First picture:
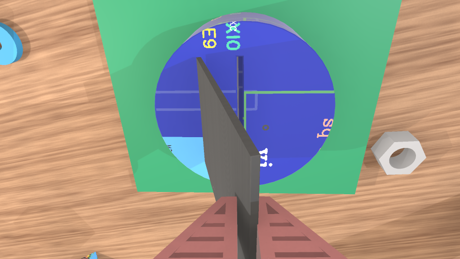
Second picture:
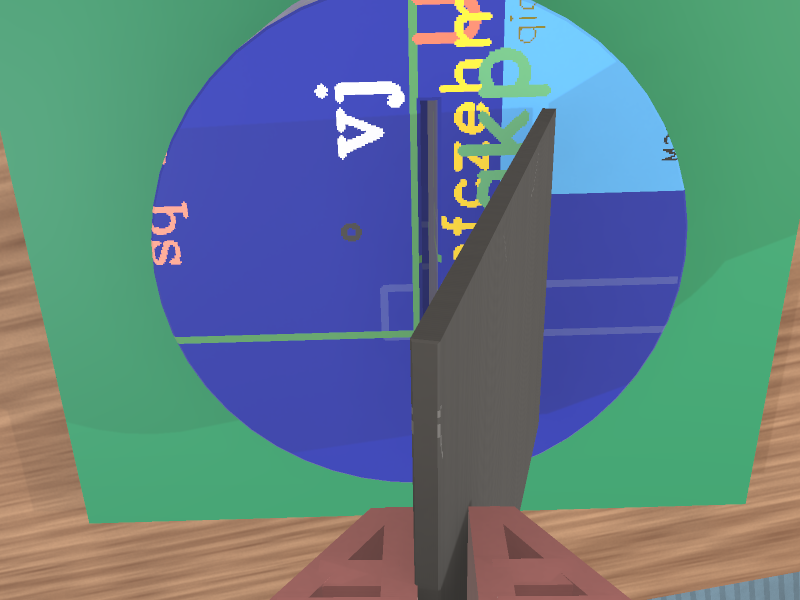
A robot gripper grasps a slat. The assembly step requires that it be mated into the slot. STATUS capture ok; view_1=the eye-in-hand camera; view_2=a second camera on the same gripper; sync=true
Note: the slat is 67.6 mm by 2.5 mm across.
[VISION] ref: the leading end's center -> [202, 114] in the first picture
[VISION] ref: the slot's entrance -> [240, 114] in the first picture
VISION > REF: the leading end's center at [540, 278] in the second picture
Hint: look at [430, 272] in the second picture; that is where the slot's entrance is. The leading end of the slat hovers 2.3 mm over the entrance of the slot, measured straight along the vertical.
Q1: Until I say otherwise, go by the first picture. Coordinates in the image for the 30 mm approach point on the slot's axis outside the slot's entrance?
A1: [239, 139]
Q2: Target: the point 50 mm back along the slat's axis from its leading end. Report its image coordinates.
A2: [220, 161]
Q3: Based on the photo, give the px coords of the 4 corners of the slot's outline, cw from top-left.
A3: [236, 56], [242, 56], [242, 161], [238, 161]
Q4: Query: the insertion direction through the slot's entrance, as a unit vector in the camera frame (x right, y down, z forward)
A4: [0.05, -0.47, 0.88]
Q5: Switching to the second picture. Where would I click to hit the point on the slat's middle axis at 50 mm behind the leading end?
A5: [502, 405]
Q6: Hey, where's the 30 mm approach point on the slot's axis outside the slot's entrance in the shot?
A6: [439, 339]
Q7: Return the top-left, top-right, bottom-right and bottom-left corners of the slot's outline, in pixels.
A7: [420, 101], [437, 100], [438, 416], [424, 416]
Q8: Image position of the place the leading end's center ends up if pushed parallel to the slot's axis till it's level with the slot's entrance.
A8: [538, 274]
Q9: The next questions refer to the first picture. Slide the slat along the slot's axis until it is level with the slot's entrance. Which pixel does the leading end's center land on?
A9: [203, 112]
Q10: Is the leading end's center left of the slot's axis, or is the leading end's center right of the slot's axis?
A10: Left
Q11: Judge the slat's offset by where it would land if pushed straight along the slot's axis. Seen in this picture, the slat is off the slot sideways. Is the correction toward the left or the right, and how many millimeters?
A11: Toward the right, 21.8 mm
